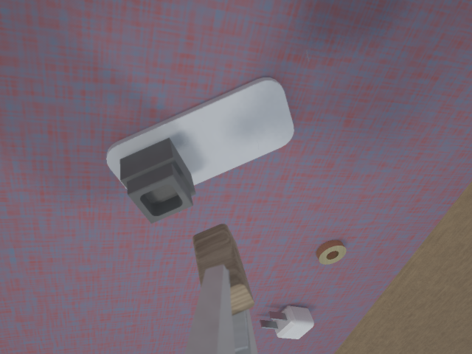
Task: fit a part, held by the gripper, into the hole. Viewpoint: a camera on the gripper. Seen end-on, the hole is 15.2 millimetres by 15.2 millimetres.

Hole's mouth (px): (161, 200)
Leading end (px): (214, 241)
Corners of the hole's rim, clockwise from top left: (137, 196), (170, 182), (184, 204), (154, 218)
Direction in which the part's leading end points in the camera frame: [-0.22, -0.56, 0.80]
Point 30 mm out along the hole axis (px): (169, 255)
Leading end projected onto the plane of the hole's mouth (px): (199, 185)
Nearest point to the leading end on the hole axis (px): (170, 259)
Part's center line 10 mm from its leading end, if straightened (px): (220, 262)

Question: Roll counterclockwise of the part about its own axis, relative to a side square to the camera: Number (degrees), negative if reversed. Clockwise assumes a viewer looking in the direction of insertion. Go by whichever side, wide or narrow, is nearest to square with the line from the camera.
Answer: 11.8

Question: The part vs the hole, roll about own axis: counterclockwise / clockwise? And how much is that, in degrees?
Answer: Clockwise, 0.7°

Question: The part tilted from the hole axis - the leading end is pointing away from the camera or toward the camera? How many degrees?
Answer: Away, 5.6°

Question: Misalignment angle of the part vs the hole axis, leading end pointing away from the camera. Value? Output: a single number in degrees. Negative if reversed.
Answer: 5.6

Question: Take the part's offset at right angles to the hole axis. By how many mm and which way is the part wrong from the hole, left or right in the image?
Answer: 17.4 mm right

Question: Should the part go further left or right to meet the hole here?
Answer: left

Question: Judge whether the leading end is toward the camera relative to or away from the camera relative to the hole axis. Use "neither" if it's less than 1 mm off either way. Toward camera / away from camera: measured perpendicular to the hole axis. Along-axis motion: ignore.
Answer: Toward
